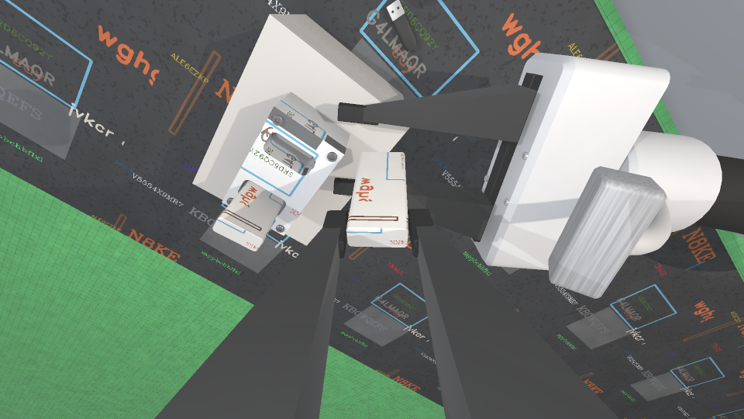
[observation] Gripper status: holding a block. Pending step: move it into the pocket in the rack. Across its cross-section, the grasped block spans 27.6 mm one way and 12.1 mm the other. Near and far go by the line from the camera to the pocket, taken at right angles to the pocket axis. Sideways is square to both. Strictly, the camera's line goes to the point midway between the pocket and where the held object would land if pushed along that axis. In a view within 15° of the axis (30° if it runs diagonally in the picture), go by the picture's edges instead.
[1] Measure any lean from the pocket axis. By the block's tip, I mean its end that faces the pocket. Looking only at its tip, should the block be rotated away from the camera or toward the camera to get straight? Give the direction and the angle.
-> Away from the camera, 7°
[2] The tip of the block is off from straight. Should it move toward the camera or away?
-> away
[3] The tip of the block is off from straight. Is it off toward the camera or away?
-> toward
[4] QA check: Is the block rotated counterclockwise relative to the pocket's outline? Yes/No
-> Yes
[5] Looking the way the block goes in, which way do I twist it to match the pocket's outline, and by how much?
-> Clockwise, 38°
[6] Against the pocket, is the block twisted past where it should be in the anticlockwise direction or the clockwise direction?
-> anticlockwise
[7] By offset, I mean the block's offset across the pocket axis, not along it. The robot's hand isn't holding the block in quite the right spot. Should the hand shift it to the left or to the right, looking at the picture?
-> It should shift it to the left.
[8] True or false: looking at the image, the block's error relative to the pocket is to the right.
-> True
